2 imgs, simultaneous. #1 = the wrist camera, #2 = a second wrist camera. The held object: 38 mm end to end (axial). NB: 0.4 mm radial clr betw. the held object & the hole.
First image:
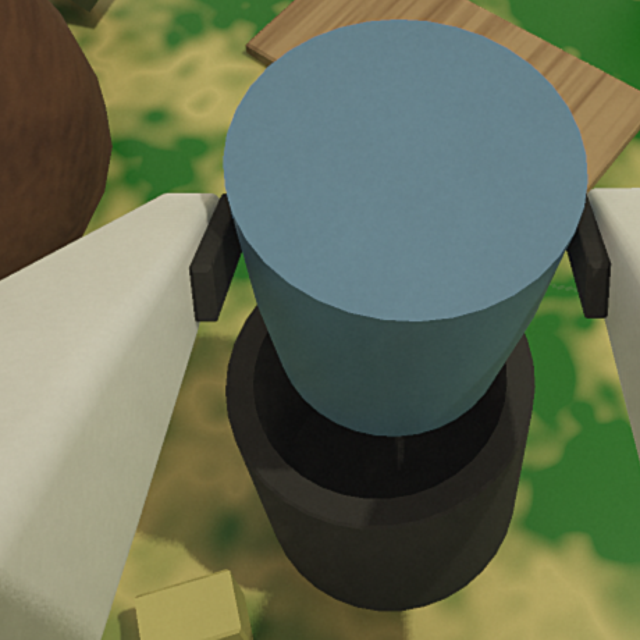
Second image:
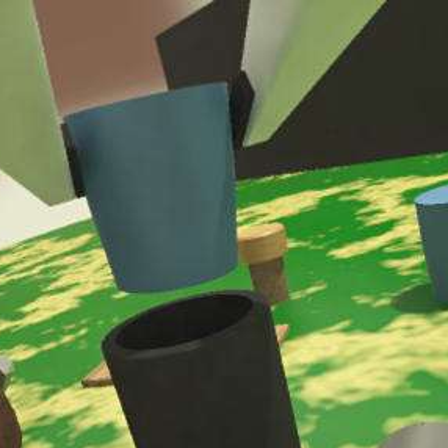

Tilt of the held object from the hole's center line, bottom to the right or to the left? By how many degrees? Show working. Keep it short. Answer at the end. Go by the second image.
Bottom at (177, 274)
30 mm back along its center line: (151, 139)
If it were straight, that would be at (140, 142)
The difference has a component of 11.1 px to the right
At about 4.62 px/mm, that's 11.1 / 4.62 = 2.4 mm
Its tail end leans asin(2.4 / 30) = 5° that way, so its bottom points to the left
Final answer: Left, 5 degrees

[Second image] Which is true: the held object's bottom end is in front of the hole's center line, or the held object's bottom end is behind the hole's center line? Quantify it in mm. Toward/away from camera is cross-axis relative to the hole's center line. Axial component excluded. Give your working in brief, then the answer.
The second image: bottom at (177, 274), hole at (183, 320)
The first image: bottom at (391, 327), hole at (380, 375)
Let g be the gap along the axis, d the offset away from the second image's camera, and s the offset to the right in the second image
s ≈ 1.6 mm
In the second image it looks 10.8 mm out along the axis: 0.96 g + 0.29 d = 10.8
In the first image it looks 5.9 mm out along the axis: 0.42 g + 0.87 d - 0.25 s = 5.9
Solving: g = 10.6 mm, d = 2.1 mm
Final answer: Behind, 2.1 mm
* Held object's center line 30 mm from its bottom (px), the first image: (403, 200)
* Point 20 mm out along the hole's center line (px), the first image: (372, 304)
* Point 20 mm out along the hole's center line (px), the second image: (160, 238)
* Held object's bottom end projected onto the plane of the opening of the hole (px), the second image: (188, 315)
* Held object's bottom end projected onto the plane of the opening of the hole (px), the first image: (394, 363)

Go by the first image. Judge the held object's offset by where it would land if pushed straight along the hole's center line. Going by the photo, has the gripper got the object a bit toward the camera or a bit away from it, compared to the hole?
A bit away from the camera, 1.6 mm.

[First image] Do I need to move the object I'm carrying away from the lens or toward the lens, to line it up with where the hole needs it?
I need to move it toward the lens.
